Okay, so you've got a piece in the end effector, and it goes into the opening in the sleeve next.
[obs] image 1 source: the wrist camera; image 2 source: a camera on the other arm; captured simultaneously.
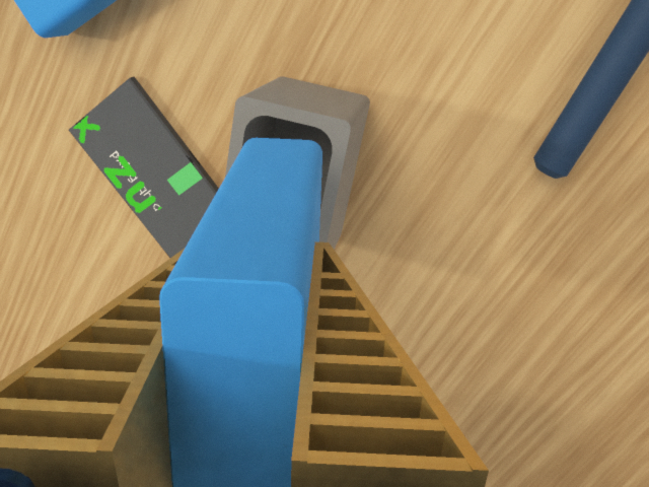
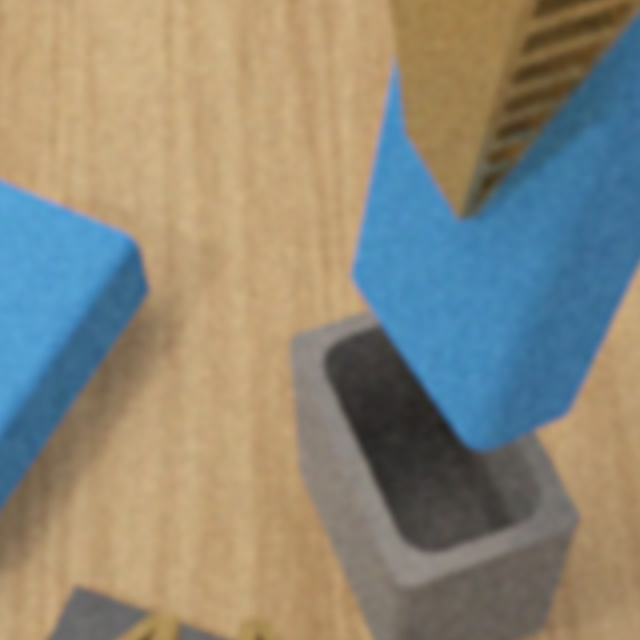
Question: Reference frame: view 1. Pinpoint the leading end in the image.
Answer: [281, 214]
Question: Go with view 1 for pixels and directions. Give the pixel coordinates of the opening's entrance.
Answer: [278, 197]
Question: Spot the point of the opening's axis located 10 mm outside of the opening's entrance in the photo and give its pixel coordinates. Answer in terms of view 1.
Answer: [268, 209]
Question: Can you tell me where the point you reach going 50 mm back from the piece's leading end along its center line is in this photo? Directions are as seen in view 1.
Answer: [254, 321]
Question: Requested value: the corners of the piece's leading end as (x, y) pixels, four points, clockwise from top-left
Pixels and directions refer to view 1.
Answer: [242, 136], [323, 140], [317, 284], [243, 281]
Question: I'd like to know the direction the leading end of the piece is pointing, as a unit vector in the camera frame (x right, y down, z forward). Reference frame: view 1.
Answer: [0.03, -0.39, 0.92]
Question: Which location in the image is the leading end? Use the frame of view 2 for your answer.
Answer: [459, 339]
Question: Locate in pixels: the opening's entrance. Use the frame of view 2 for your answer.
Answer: [429, 427]
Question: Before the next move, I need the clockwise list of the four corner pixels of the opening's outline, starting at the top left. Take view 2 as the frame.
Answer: [312, 347], [446, 302], [554, 512], [411, 564]
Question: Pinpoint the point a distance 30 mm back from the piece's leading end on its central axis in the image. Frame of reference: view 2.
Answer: [510, 183]
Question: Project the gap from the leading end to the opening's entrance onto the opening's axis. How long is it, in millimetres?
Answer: 17 mm
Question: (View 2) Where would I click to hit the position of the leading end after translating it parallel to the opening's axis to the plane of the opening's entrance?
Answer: [452, 404]
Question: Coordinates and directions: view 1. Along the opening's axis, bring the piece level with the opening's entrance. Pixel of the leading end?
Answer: [297, 193]
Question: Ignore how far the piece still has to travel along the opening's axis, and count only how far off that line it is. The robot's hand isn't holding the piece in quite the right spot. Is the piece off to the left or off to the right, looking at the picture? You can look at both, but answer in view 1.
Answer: It's off to the right.
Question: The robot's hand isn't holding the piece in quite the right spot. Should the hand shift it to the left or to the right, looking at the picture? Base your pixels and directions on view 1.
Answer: It should shift it to the left.
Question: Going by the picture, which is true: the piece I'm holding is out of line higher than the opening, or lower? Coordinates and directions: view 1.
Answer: higher
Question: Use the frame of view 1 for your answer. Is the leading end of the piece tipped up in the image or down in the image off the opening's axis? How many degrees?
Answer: up, 1°
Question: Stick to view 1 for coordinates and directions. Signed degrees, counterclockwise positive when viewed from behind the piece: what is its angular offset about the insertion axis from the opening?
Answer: +9
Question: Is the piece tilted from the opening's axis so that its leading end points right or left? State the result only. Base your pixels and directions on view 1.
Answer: left
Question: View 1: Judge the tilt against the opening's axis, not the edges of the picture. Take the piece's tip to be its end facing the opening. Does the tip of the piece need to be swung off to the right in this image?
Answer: Yes.
